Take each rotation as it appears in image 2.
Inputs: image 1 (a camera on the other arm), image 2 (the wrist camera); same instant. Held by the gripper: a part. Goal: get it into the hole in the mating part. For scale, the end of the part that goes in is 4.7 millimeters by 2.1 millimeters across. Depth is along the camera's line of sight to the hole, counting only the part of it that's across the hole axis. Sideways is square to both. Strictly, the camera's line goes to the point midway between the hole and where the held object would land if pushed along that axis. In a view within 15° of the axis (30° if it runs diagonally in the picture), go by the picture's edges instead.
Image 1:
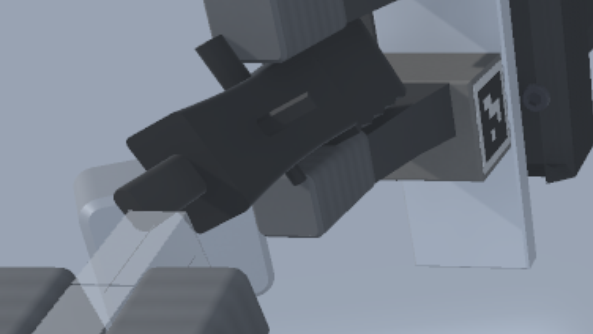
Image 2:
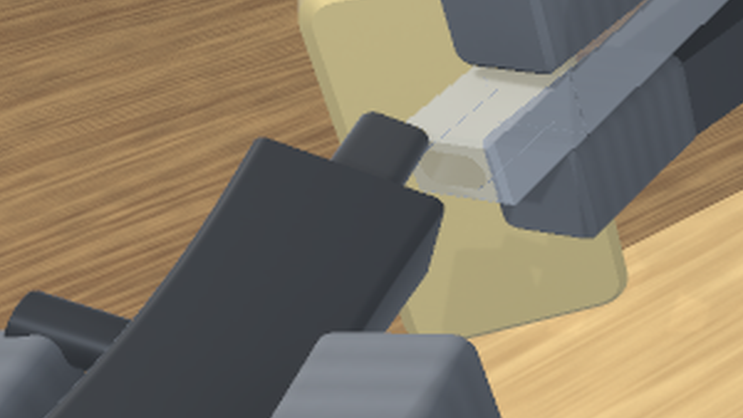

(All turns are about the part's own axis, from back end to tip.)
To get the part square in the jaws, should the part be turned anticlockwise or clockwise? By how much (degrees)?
26° anticlockwise
